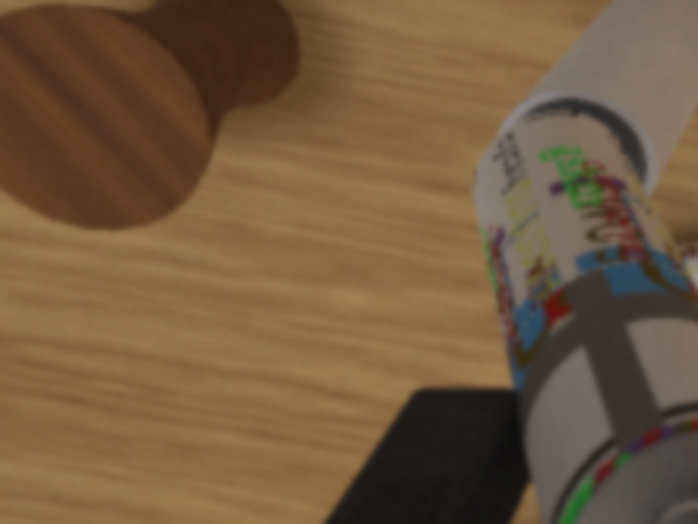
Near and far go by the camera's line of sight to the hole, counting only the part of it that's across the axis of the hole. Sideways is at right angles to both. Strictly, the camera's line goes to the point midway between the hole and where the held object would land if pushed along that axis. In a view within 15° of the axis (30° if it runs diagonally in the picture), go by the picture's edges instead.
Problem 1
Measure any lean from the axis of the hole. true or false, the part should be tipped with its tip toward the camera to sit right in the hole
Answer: true
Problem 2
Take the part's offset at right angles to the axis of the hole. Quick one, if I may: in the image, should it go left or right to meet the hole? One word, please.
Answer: right
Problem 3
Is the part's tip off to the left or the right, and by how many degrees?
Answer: The left, 21°
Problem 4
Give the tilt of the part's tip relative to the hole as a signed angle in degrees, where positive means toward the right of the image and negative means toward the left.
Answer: -21°
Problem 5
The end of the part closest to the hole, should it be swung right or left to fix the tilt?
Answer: It should be swung right.
